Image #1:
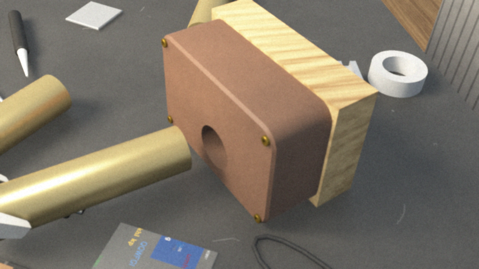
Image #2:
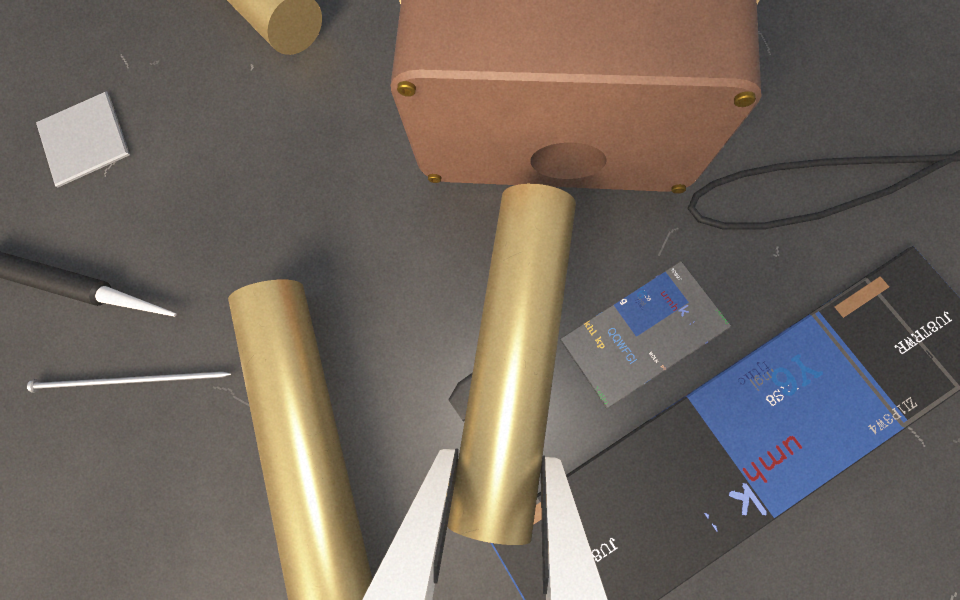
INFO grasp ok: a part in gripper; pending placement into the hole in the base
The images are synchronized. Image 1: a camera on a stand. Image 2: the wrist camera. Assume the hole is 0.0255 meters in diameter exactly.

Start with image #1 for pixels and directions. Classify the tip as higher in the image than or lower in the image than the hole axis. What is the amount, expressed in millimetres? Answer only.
Higher, 6.7 mm

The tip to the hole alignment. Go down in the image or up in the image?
Down

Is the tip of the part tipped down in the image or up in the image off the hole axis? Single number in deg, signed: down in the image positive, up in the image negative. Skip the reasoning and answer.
+4

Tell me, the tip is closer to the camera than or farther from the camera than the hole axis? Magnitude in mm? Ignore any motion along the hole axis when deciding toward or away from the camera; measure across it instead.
Farther, 6.3 mm

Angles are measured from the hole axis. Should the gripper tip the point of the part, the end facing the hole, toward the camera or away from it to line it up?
Away from it

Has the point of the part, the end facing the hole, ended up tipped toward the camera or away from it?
Toward the camera
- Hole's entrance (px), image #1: (214, 147)
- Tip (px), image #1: (181, 147)
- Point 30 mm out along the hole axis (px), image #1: (164, 169)
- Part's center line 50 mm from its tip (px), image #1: (88, 180)
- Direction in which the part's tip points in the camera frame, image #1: [0.87, -0.32, 0.38]
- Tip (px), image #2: (538, 200)
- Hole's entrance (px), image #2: (567, 162)
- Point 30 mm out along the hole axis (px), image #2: (564, 245)
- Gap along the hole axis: 14.4 mm
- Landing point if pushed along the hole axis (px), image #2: (540, 161)
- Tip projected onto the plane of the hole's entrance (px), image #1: (204, 137)
